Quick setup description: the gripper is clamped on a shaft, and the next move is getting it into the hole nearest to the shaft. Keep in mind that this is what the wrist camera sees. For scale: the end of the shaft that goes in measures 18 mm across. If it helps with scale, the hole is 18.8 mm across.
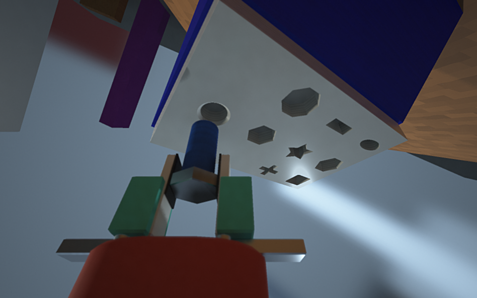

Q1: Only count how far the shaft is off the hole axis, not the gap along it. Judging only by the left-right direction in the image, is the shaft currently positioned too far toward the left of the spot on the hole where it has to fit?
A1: Yes
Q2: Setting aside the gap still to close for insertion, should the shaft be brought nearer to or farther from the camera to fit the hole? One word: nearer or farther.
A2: nearer
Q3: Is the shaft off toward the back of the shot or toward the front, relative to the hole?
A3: Toward the back
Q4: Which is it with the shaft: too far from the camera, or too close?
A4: Too far from the camera, 3.4 mm.
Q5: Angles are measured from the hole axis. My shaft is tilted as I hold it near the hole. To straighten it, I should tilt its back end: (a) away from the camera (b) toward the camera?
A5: a
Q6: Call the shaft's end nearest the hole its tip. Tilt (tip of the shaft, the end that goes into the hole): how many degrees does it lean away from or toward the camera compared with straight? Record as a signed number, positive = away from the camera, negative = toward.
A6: 7°
